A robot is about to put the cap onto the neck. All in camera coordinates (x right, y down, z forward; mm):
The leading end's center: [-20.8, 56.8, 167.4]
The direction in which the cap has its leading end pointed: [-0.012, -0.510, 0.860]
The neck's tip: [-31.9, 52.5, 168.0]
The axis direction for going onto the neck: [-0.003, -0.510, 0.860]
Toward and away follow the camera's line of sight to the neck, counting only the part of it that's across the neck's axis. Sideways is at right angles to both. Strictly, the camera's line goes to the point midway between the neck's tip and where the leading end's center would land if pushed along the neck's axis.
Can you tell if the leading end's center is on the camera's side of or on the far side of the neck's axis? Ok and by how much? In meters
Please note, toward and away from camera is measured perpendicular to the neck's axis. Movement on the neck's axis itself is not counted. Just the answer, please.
0.0012 m to the far side
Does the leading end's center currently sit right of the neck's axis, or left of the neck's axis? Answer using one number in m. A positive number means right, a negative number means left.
0.0116
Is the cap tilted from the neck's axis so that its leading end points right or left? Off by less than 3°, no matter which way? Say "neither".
neither
